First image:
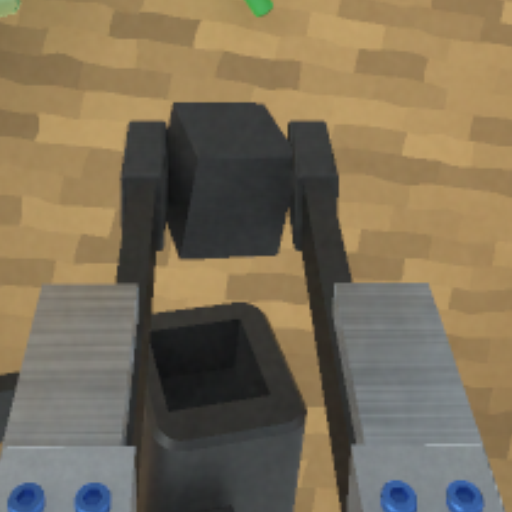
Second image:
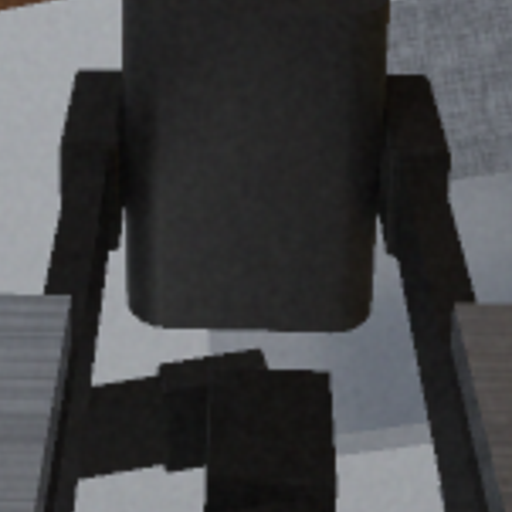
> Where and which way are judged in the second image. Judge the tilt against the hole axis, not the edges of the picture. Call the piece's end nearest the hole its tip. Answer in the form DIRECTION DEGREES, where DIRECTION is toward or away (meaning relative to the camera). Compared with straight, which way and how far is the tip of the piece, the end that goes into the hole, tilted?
toward 4.8
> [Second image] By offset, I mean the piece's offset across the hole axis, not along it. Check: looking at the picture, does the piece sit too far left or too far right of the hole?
Too far right
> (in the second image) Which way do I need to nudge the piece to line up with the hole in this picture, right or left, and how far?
Left, 3 mm
